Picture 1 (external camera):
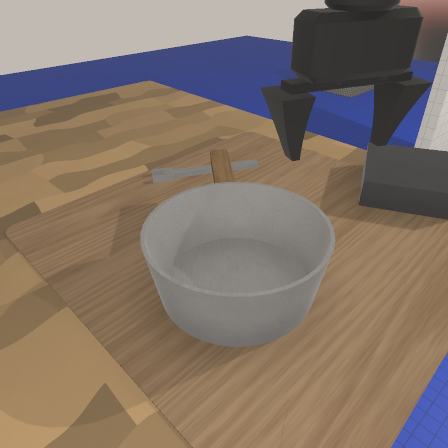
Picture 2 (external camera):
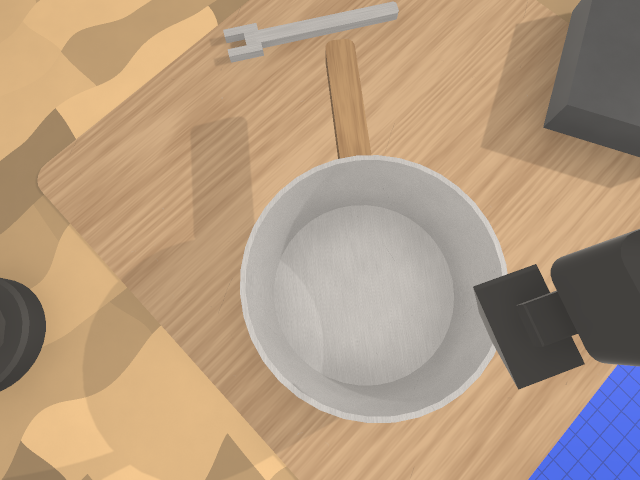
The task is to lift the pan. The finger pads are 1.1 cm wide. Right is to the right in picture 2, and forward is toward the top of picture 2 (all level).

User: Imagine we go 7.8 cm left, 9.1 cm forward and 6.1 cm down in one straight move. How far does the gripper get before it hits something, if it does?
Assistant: All the way
